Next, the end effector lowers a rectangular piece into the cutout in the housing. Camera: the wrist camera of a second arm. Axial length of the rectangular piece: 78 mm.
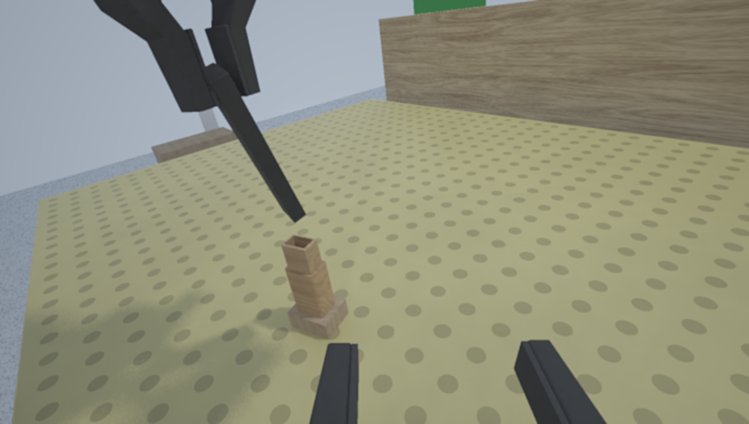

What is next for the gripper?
Swing the rectangular piece's rear end 10.7° right and 18.6° farther from the camera, pivoting on its tip. Twist it 25.6° counterclockwise, as seen from its rear end. Move the rectangular piece 2.0 mm left and 12.0 mm farther from the camera. Then guide it straight in.

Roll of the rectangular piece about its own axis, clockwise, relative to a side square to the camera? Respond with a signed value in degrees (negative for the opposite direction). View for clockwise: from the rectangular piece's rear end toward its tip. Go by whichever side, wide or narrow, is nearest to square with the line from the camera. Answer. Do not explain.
-9.8

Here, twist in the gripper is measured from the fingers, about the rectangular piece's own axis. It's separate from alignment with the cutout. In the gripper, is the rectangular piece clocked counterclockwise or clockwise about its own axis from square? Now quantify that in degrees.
Clockwise, 24.6°
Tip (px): (294,212)
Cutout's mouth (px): (298,241)
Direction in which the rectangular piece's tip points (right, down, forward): [0.19, 0.62, 0.77]
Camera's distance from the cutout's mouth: 20.4 cm
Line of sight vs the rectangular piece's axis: 45.2°
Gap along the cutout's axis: 24.9 mm
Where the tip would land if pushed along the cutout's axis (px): (305,251)
